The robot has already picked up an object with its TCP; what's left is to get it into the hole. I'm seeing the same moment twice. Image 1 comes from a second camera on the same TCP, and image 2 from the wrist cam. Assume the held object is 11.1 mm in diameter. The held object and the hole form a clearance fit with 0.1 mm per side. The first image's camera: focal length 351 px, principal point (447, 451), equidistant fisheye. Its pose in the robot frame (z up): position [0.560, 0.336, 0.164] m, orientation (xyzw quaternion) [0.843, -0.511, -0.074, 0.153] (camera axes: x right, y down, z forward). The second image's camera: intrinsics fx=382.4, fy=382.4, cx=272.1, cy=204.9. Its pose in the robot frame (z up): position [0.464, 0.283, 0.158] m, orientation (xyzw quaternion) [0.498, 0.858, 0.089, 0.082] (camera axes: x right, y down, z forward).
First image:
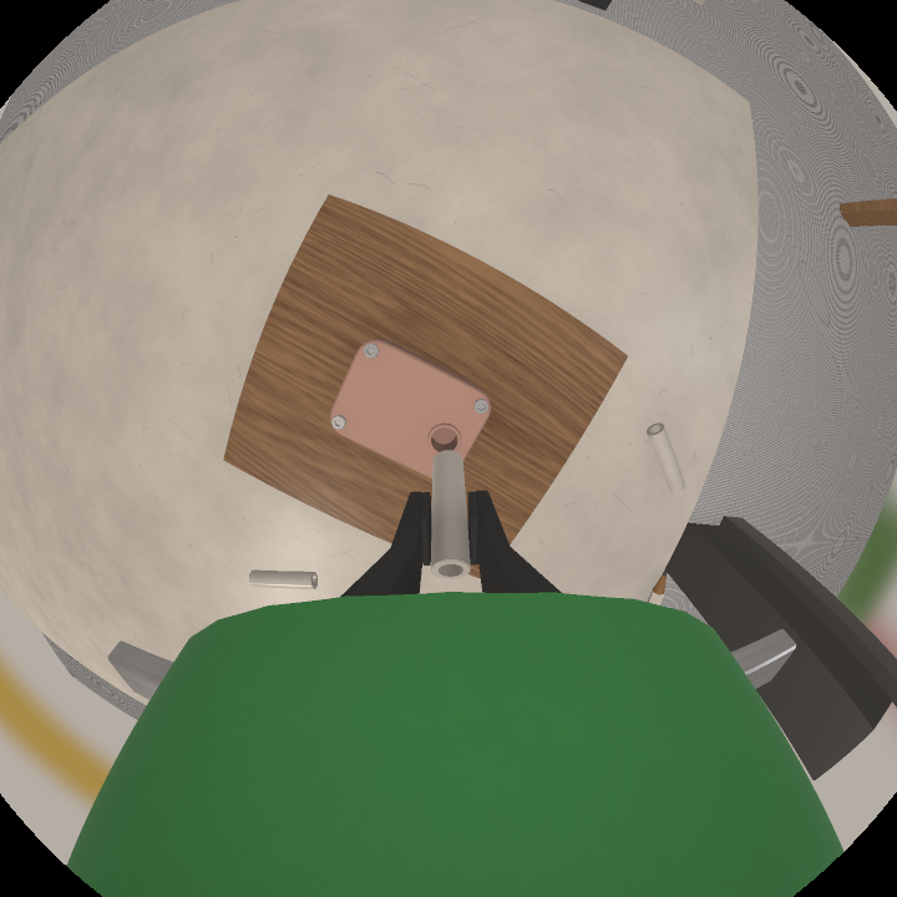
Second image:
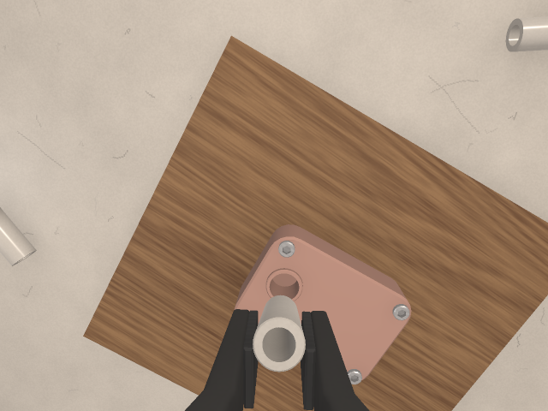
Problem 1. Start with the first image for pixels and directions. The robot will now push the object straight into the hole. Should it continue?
No. Swing the object's back end 2.2° to the right and 20.8° toward the viewer, pivoting on its tip. Move the object 0.6 mm to the left and 1.4 mm toward the viewer. Then guide it straight in.

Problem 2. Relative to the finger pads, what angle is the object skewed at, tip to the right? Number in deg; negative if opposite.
-0.4
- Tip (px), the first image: (447, 461)
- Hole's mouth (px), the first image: (444, 440)
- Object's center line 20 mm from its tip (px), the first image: (449, 503)
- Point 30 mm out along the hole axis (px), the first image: (446, 467)
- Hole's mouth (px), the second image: (284, 287)
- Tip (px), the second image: (280, 312)
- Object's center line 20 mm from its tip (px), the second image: (280, 323)
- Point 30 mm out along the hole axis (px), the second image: (282, 330)
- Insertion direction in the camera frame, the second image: [0.05, -0.23, 0.97]
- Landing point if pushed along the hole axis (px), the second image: (282, 284)
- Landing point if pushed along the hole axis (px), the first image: (446, 443)
